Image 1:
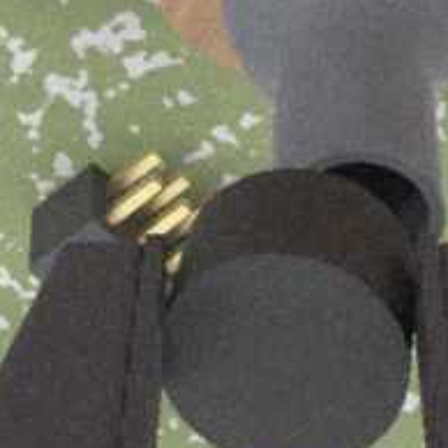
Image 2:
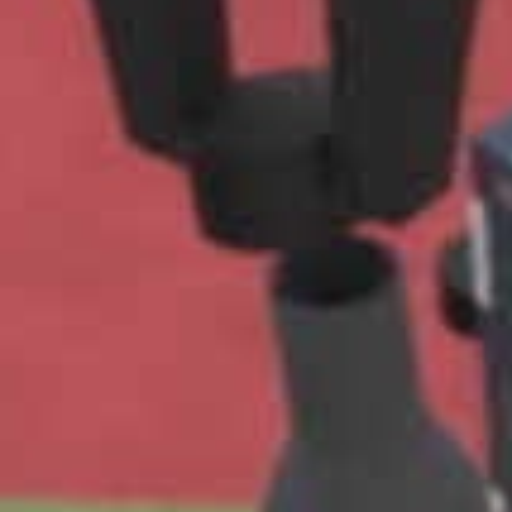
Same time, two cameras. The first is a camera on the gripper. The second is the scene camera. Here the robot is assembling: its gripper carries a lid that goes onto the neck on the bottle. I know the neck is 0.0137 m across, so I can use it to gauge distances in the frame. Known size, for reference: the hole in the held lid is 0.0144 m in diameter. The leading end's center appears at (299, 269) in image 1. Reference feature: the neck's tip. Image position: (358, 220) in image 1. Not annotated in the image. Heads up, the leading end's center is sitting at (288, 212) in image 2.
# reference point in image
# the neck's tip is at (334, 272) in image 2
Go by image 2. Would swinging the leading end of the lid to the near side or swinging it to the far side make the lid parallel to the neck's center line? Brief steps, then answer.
If it were straight, the lid would be seen about 56° from end-on
It's seen about 64° from end-on
Its rear end leans 64 - 56 = 8° to the far side, so its leading end points to the near side
=> far side

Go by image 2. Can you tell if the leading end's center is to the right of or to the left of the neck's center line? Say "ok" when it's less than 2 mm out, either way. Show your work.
Leading end at (288, 212), neck at (334, 272)
Gap along the axis ≈ 5.8 mm
Pushed straight on, it lands at (297, 260)
Its miss has a component of 34.4 px left
Scale that way ≈ 10.34 px/mm
Offset = 34.4 / 10.34 = 3.3 mm
=> left

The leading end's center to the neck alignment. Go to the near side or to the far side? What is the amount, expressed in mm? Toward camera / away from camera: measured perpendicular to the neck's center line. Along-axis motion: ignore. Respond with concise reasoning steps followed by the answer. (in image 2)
Image 2: leading end at (288, 212), neck at (334, 272)
Image 1: leading end at (299, 269), neck at (358, 220)
Let g be the gap along the axis, d the offset away from image 2's camera, and s the offset to the right in image 2
s ≈ -3.3 mm
In image 2 it looks 6.5 mm out along the axis: 0.82 g + 0.58 d = 6.5
In image 1 it looks 3.4 mm out along the axis: 0.64 g - 0.6 d - 0.48 s = 3.4
Solving: g = 5.7 mm, d = 3.1 mm
=> near side, 3.1 mm
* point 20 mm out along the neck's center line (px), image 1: (365, 413)
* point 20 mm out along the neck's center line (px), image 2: (305, 100)
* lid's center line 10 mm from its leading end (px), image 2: (270, 118)
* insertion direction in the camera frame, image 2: [0.13, 0.80, 0.59]
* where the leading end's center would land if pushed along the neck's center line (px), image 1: (299, 218)
